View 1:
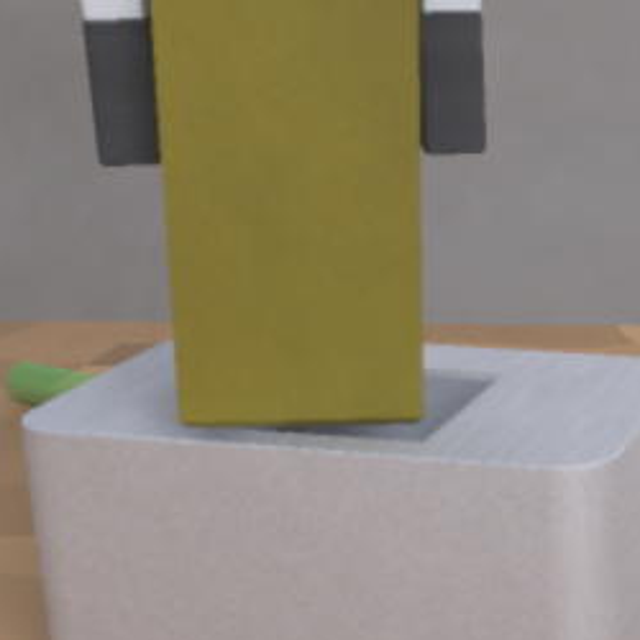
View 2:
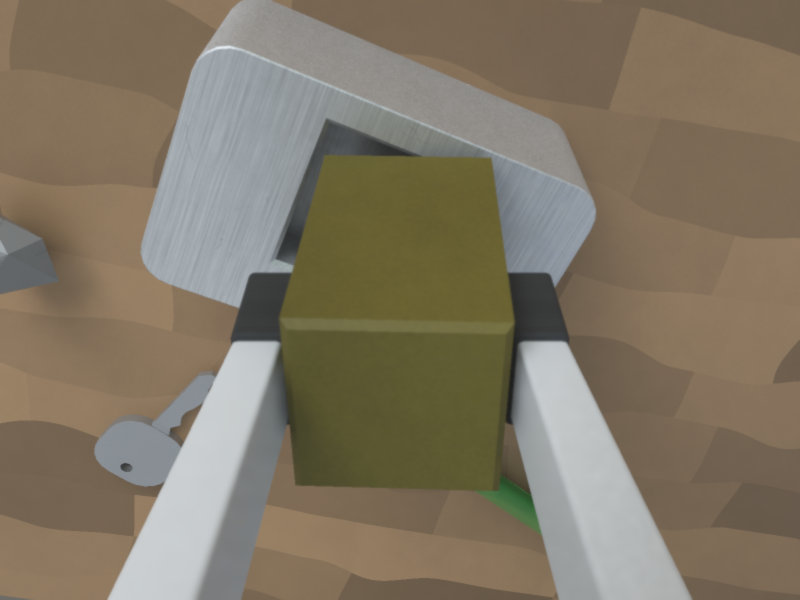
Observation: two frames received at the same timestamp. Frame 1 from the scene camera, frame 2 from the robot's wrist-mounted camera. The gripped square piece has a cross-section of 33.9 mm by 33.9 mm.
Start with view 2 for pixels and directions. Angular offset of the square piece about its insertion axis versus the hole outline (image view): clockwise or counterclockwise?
counterclockwise
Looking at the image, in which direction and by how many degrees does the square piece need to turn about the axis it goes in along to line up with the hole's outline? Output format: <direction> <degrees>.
clockwise 23
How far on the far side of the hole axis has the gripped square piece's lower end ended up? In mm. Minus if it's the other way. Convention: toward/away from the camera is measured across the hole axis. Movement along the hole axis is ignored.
0.1
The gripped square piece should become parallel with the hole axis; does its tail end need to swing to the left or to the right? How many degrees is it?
Right, 2 degrees
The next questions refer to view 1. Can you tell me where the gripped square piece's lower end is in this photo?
[303, 395]
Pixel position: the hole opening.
[349, 398]
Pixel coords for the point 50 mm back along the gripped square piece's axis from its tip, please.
[289, 45]
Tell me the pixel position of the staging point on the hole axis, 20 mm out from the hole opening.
[340, 264]
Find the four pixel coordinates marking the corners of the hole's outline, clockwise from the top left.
[189, 423], [288, 361], [497, 374], [419, 439]
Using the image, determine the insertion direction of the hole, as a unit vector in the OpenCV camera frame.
[0.01, 0.92, 0.38]
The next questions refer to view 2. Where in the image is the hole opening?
[376, 224]
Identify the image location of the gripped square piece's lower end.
[407, 227]
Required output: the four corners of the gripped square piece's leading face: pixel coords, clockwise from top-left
[331, 158], [485, 160], [477, 290], [337, 287]
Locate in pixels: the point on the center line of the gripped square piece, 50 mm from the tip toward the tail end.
[399, 370]
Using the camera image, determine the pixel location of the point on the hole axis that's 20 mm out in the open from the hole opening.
[374, 272]
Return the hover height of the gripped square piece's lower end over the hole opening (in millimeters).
0.7 mm
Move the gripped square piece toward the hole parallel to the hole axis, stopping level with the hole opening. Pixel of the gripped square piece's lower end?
[407, 225]
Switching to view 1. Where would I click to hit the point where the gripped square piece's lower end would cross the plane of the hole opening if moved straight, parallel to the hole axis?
[304, 399]
